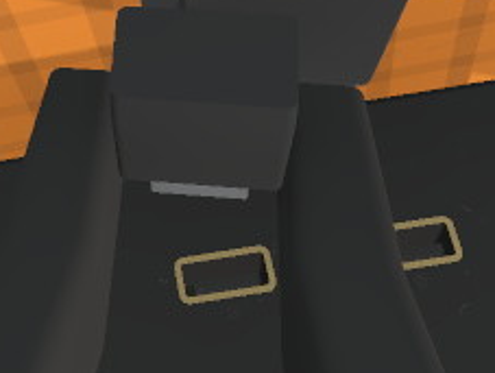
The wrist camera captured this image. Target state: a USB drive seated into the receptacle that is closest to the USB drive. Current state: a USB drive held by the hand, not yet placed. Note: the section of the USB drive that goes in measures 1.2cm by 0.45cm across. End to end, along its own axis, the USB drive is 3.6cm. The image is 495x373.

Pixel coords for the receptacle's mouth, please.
[224, 274]
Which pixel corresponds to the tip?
[199, 178]
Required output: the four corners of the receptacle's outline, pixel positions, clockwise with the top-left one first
[180, 264], [262, 251], [270, 284], [186, 297]
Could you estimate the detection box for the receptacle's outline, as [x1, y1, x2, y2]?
[180, 251, 270, 297]
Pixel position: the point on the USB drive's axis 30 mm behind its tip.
[203, 80]
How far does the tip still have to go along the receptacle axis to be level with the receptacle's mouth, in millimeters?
30.0 mm
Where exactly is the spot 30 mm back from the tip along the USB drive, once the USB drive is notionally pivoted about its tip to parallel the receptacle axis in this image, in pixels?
[193, 72]
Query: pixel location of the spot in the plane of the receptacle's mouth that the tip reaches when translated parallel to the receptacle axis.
[203, 253]
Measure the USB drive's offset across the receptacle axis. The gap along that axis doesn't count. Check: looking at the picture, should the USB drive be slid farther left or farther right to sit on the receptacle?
Farther right
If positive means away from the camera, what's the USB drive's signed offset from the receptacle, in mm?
+3.0 mm
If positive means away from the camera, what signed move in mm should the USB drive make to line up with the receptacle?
-3.0 mm
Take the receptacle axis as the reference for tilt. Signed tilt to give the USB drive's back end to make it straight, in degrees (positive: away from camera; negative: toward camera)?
+2°
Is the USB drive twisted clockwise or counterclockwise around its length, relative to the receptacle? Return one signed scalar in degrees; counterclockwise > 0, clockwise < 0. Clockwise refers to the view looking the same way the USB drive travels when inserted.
-13
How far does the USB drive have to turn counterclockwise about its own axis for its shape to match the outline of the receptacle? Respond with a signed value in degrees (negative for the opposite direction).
+13
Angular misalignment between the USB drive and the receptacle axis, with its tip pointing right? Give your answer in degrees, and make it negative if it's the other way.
-2
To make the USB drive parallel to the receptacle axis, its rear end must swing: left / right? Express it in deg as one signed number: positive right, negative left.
-2
